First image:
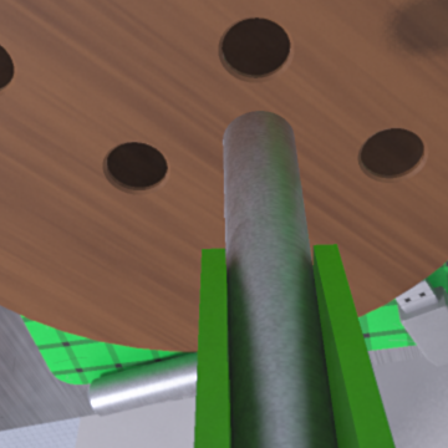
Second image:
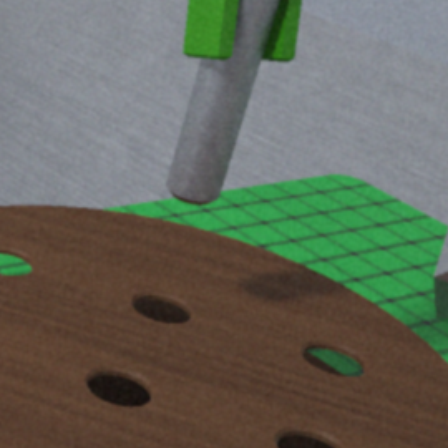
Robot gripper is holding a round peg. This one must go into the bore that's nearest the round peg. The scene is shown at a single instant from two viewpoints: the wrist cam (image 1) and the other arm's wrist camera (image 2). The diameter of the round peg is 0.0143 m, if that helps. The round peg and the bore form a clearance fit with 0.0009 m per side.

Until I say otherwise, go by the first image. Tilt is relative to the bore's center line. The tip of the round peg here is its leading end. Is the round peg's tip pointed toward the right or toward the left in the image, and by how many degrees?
Toward the left, 2°

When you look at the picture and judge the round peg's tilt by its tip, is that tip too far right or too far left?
The tip is too far left.

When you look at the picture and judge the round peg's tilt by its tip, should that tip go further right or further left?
The tip should go further right.
